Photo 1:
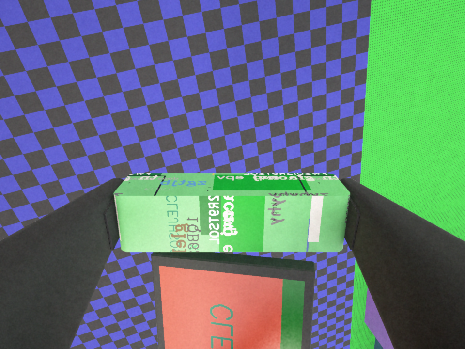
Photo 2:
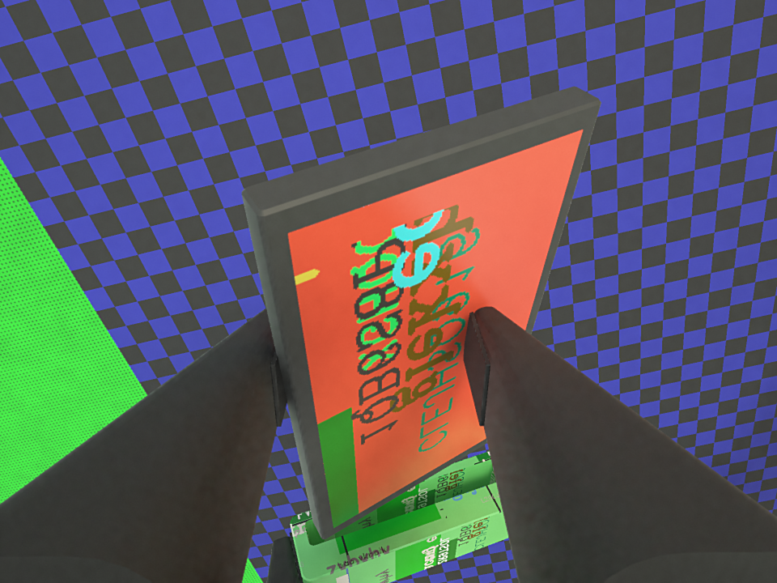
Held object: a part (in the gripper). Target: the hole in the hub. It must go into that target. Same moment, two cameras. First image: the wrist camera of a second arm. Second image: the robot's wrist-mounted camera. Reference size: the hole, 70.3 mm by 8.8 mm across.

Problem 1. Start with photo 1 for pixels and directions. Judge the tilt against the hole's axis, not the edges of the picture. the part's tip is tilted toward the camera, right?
no
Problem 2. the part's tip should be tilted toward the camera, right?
yes
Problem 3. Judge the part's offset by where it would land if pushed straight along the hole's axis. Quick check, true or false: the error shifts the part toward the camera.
False
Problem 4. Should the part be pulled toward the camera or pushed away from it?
pulled
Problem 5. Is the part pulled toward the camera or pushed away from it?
pushed
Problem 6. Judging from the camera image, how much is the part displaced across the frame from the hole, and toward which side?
2 mm toward the left
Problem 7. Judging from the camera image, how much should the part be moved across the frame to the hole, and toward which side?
2 mm toward the right
